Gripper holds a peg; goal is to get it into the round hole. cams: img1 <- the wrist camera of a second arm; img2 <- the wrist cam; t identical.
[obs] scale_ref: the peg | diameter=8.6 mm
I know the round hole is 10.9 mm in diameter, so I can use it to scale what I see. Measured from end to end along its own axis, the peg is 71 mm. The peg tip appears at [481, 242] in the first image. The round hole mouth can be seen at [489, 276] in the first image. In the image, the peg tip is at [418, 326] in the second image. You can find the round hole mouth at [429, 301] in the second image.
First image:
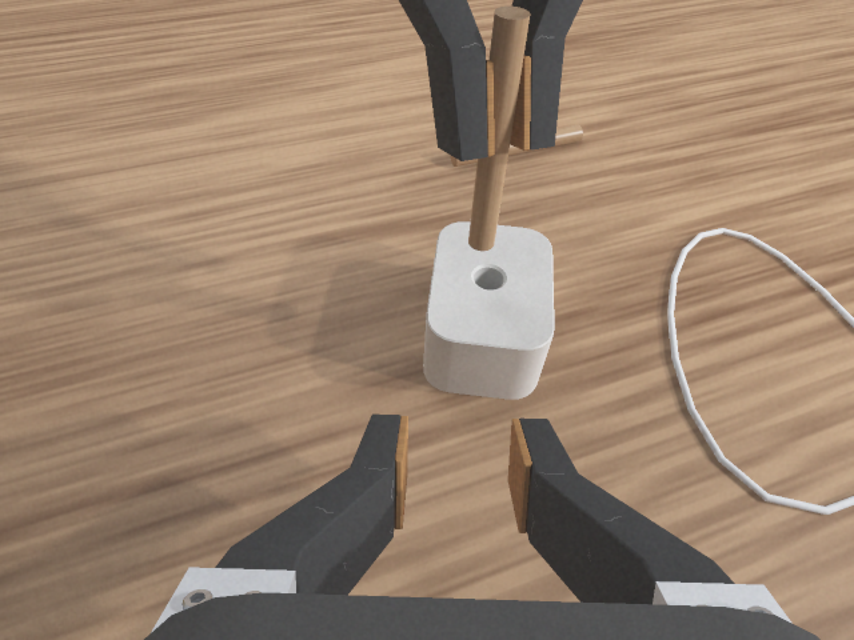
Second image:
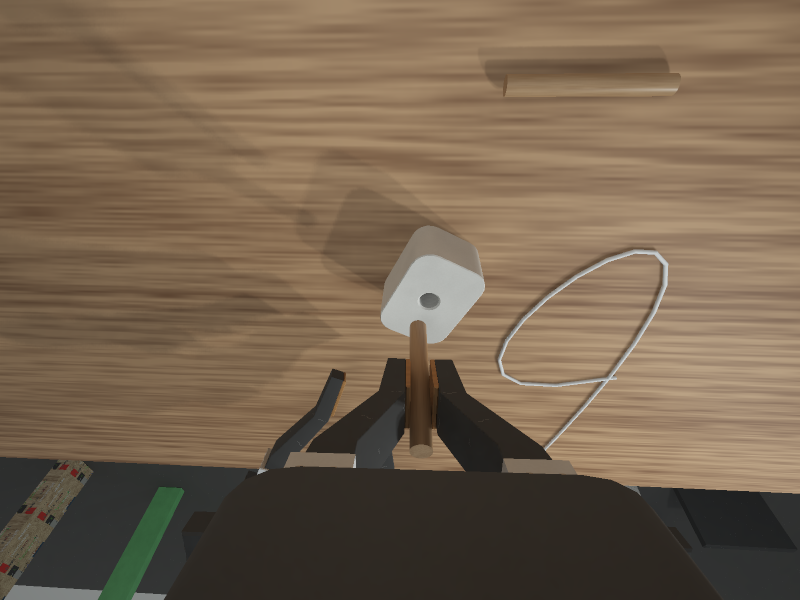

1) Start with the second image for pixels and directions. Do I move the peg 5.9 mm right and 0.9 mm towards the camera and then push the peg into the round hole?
Not yet. Tilt the peg's tail end 4.1° away from the camera, pivoting on its tip. Then make that move, and push it straight in.
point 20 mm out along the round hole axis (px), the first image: [496, 235]
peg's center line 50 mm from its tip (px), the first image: [500, 97]
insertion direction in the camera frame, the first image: [-0.04, 0.62, 0.78]
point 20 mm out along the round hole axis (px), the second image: [429, 326]
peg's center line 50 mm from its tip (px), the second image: [420, 403]
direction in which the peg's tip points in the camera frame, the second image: [0.02, -0.57, 0.82]
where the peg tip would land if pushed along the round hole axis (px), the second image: [418, 302]
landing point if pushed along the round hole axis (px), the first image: [475, 282]
